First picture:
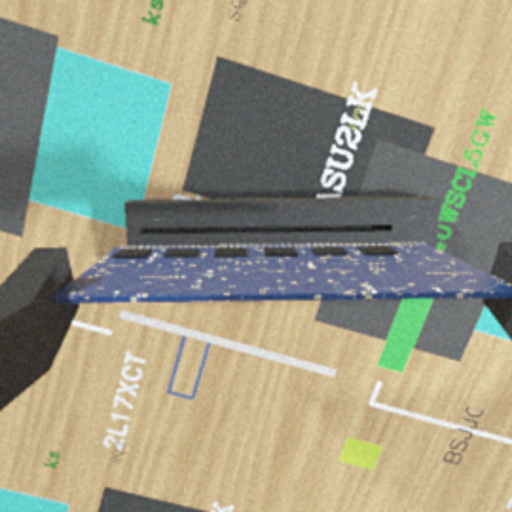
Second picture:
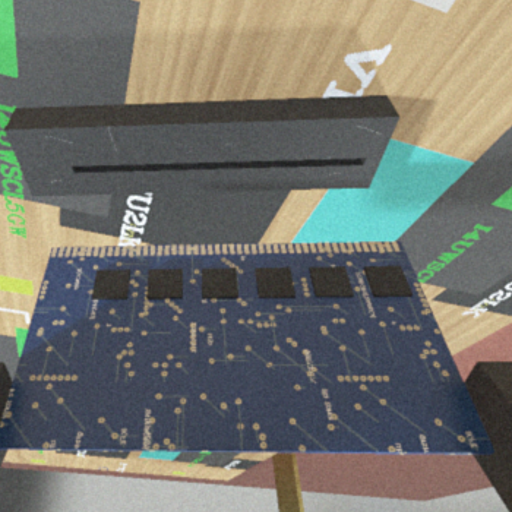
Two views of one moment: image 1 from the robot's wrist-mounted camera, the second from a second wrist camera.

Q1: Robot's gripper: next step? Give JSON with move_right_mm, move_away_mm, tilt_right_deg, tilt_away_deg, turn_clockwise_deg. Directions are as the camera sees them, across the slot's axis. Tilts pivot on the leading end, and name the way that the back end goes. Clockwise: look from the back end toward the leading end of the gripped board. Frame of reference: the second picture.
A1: {"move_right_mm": -0.3, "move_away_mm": -0.2, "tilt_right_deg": 0, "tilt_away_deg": 0, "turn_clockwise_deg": 0}
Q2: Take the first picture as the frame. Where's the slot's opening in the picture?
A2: [266, 229]
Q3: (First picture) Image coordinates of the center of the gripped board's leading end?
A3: [271, 246]
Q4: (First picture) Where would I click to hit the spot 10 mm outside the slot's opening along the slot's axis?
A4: [267, 233]
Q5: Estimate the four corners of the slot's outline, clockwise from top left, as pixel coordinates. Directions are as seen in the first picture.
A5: [142, 227], [388, 224], [388, 231], [143, 234]
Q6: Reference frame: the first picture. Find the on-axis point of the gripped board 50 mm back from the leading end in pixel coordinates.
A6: [286, 289]
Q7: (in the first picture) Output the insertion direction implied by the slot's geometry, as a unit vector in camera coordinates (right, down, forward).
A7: [-0.02, -0.27, 0.96]
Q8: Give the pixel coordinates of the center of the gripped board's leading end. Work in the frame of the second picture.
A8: [222, 245]
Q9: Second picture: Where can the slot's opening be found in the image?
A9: [216, 165]
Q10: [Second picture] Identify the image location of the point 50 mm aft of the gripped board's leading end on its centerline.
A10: [233, 420]
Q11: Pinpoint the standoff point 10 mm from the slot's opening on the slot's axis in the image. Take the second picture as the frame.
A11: [217, 184]
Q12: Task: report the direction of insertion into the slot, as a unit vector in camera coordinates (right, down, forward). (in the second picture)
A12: [0.02, -0.81, 0.58]
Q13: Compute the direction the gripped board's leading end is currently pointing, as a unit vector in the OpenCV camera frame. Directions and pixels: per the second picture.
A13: [0.02, -0.81, 0.58]
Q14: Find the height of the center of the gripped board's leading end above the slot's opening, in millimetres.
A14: 37 mm
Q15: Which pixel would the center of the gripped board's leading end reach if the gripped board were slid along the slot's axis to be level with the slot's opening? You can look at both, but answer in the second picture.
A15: [216, 166]
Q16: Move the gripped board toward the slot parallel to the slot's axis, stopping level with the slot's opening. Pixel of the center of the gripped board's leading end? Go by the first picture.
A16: [265, 228]
